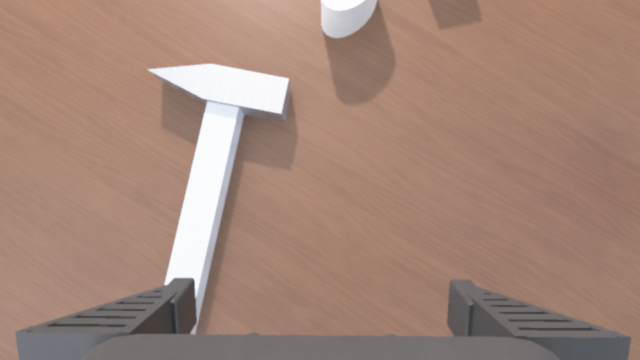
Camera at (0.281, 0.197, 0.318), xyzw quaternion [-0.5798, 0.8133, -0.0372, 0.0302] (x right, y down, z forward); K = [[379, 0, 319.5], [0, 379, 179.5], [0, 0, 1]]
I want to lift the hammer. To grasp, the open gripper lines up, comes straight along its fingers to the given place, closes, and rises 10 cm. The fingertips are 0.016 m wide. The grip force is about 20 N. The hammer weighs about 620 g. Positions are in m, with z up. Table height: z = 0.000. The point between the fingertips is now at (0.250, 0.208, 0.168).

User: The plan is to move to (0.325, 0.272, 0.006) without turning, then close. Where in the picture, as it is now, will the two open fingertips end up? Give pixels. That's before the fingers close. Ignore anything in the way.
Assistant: (160, 195) and (277, 195)

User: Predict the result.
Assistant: It swings in the fingers, since they grip too far from its center of mass.

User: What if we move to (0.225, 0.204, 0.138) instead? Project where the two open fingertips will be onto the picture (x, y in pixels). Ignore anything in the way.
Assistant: (242, 336) and (454, 338)

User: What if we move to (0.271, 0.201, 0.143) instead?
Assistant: (215, 237) and (427, 239)
